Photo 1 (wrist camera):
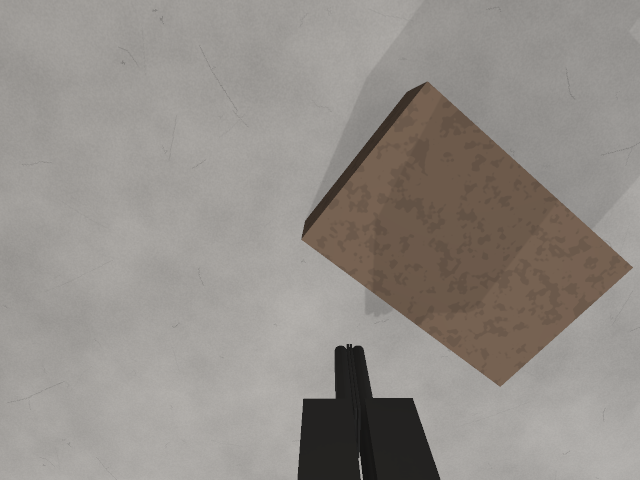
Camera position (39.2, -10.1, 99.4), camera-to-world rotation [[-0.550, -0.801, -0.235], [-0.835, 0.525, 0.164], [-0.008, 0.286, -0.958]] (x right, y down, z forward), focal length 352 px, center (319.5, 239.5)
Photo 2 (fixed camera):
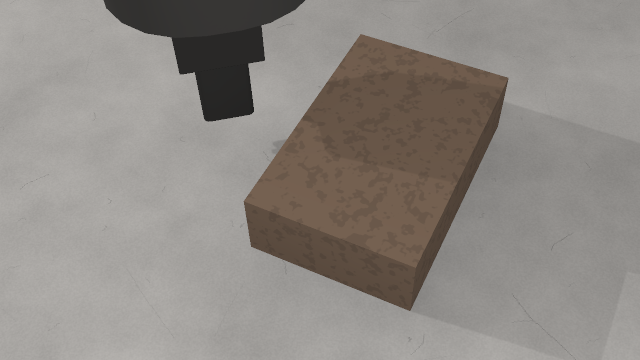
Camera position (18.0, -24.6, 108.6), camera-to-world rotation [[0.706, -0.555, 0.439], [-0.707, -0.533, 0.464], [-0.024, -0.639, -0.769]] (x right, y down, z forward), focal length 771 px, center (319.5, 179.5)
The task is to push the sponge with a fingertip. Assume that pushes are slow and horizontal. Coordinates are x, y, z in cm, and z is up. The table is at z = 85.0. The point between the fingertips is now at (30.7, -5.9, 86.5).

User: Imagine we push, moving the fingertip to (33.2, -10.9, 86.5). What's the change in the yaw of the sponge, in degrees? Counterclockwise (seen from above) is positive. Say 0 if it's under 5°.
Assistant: -13
